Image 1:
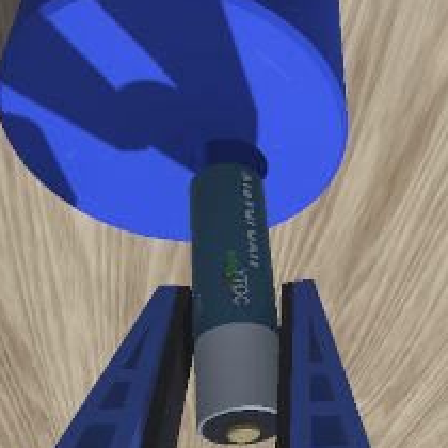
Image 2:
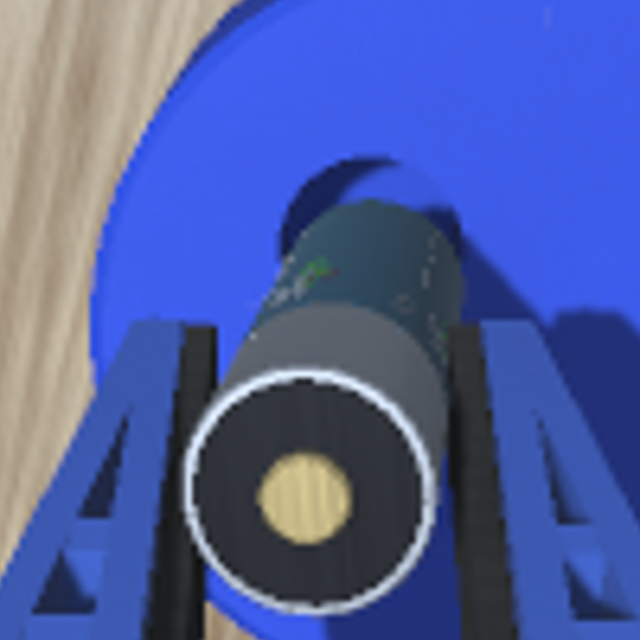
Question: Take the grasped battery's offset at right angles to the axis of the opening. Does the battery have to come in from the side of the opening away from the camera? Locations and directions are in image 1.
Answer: No
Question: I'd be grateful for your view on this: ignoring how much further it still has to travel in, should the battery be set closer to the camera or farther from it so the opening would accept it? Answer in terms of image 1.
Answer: farther
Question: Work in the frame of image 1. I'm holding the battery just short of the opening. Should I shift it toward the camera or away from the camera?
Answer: I should shift it away from the camera.
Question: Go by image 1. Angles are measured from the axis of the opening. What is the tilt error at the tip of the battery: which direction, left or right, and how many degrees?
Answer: Left, 5°
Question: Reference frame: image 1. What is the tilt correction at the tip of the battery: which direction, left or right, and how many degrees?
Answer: Right, 5°
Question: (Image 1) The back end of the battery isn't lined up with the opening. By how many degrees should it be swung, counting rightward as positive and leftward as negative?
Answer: -5°
